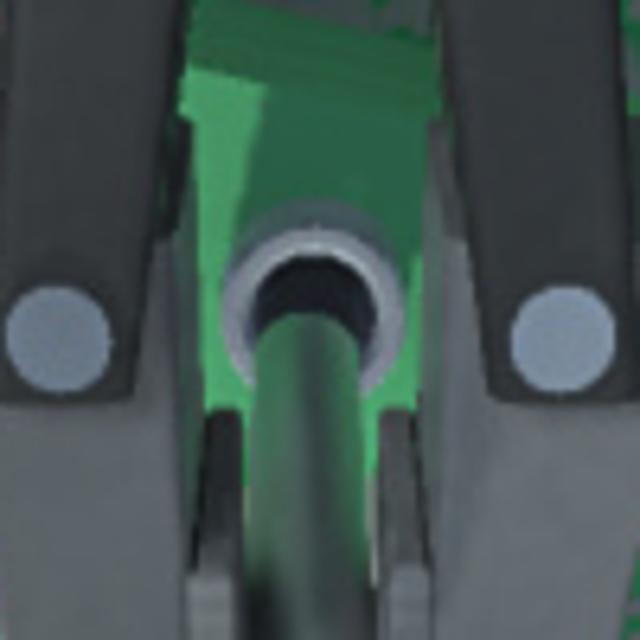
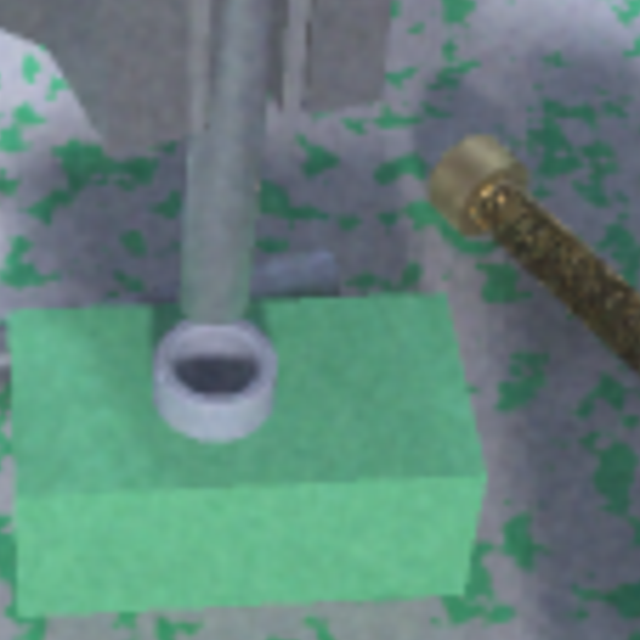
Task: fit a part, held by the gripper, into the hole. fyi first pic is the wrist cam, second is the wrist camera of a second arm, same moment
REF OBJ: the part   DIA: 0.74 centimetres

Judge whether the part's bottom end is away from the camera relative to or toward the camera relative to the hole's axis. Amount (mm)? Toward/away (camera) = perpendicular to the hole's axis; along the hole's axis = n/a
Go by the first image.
toward, 0.3 mm

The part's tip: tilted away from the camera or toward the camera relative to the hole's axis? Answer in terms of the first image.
toward

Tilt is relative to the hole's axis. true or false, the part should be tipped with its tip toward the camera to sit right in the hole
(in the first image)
false
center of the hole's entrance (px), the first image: (313, 319)
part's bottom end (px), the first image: (305, 365)
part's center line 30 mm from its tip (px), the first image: (309, 570)
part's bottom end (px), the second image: (213, 300)
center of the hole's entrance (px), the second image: (216, 359)
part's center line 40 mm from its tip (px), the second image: (235, 28)
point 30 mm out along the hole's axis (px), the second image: (227, 166)
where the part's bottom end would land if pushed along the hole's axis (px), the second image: (210, 358)
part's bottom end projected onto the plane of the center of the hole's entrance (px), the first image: (305, 316)
